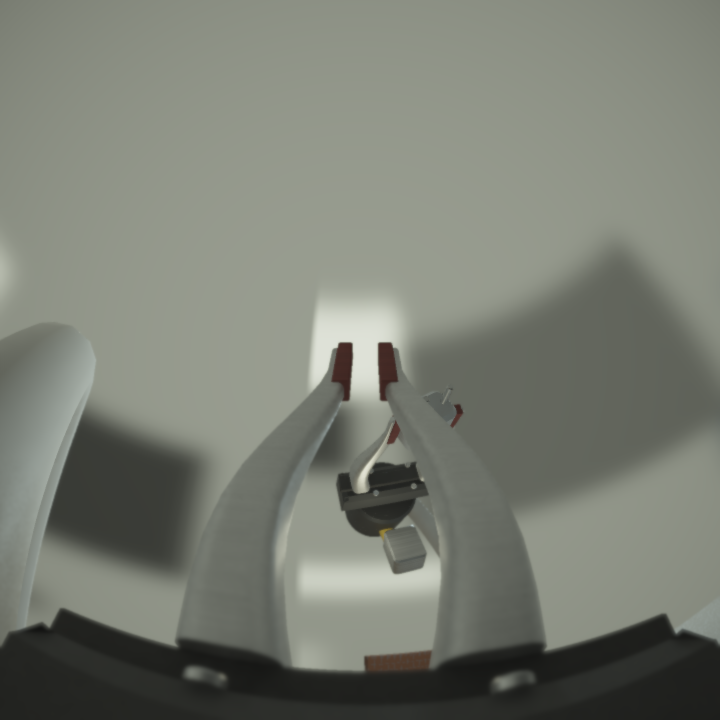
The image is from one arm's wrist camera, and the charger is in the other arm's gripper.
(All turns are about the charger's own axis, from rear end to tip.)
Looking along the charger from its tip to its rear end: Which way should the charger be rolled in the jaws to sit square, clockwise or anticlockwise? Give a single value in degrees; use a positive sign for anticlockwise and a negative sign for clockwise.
-19
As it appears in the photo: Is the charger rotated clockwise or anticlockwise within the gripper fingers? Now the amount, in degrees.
Anticlockwise, 19°
